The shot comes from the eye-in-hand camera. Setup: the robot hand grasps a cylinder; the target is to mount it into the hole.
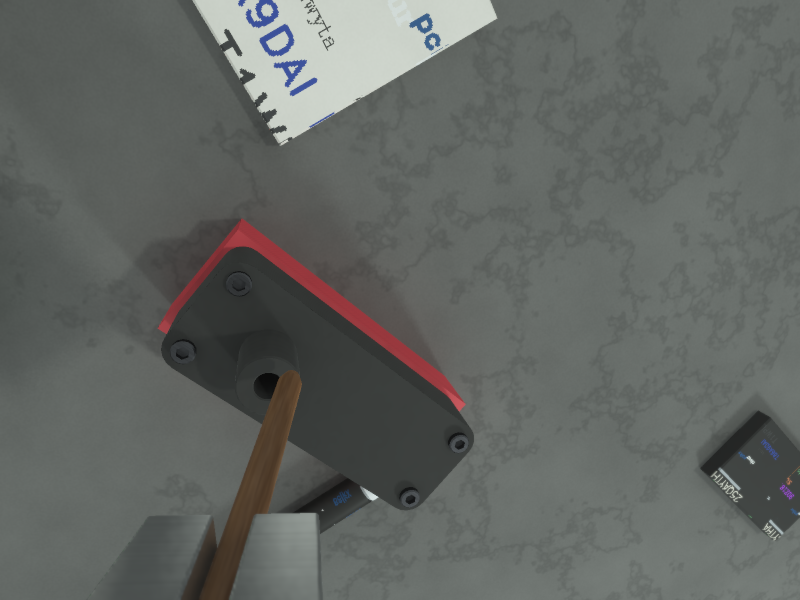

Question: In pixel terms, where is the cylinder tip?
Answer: (291, 377)
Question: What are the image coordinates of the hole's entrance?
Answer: (268, 386)
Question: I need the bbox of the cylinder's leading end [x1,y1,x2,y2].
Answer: [284, 370, 299, 384]
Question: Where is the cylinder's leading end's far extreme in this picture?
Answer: (292, 384)
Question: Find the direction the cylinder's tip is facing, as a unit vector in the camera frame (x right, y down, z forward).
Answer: [-0.03, -0.33, 0.94]
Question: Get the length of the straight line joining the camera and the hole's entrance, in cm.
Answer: 12.6 cm
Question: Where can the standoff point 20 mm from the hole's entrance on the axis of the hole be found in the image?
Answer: (268, 432)
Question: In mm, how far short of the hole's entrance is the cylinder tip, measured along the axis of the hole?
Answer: 8 mm
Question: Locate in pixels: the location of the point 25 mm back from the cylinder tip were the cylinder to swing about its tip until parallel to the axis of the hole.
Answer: (297, 439)
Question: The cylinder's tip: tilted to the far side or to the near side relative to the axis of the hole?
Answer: Near side
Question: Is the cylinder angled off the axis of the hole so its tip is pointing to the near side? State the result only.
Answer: Yes
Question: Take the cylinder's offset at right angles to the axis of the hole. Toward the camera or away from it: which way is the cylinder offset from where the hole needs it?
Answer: Toward
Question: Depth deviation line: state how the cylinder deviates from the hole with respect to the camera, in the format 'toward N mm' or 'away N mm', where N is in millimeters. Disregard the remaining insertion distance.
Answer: toward 6 mm
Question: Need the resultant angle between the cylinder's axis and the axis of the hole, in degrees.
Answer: 10.8
